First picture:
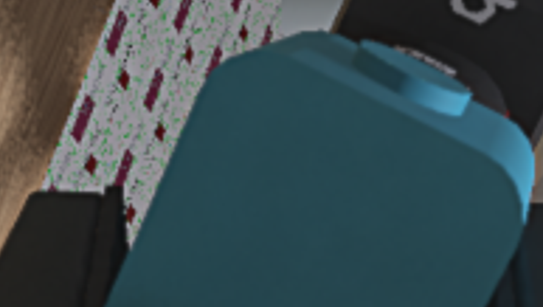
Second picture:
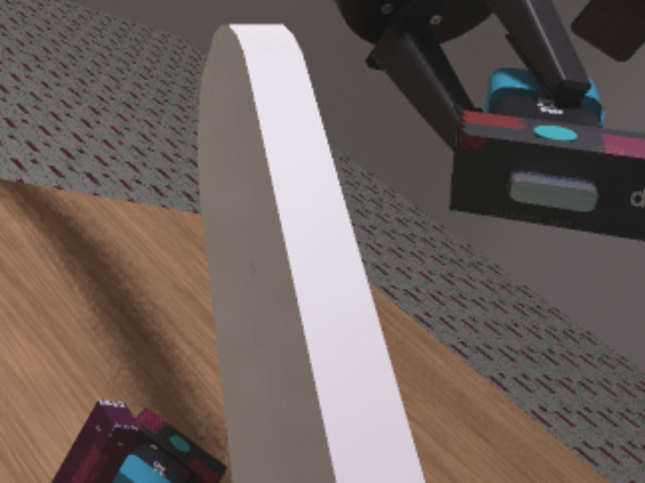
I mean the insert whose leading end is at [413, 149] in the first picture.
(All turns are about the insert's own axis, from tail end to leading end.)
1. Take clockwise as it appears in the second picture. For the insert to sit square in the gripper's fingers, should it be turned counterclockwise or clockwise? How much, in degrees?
23° clockwise

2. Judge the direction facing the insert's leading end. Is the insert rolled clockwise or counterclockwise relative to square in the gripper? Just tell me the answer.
Counterclockwise

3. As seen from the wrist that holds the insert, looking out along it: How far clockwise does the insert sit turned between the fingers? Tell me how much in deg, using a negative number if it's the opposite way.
23

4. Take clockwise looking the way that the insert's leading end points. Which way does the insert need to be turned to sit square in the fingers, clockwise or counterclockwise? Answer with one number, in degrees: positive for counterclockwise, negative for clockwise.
23

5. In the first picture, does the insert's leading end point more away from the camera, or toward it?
Away
